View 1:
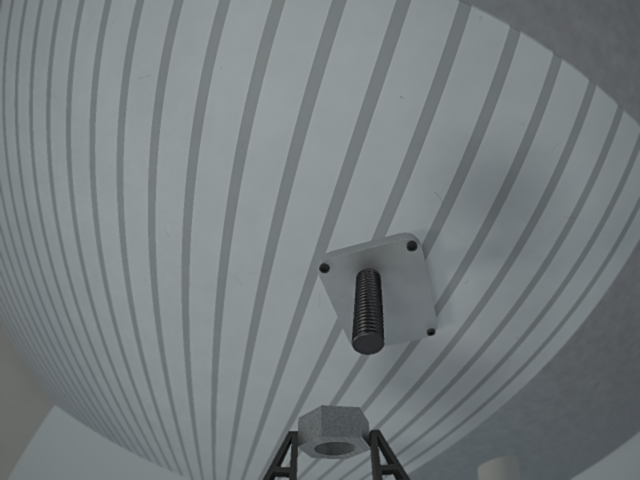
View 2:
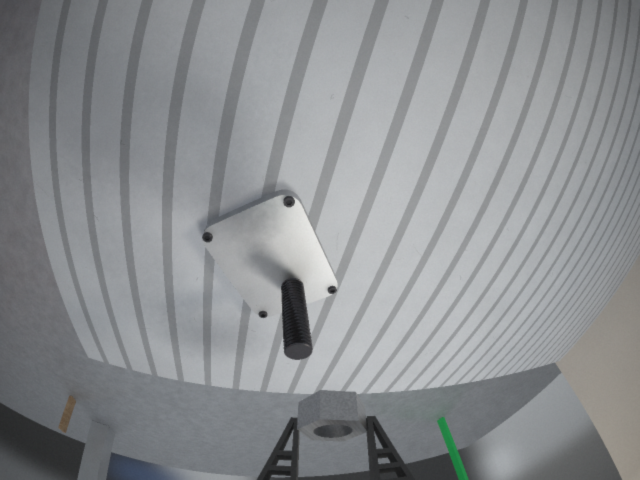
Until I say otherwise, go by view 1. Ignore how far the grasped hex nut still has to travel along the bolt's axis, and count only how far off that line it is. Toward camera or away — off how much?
8.3 mm away from the camera.

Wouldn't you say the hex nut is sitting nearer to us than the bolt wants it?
No

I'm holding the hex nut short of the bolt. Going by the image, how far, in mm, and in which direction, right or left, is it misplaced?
12.4 mm, left

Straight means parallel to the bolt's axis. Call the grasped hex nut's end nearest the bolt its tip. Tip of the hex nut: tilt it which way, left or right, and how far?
7° to the right

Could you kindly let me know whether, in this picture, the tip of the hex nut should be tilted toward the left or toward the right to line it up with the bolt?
The tip should be tilted toward the right.

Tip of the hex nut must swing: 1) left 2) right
2
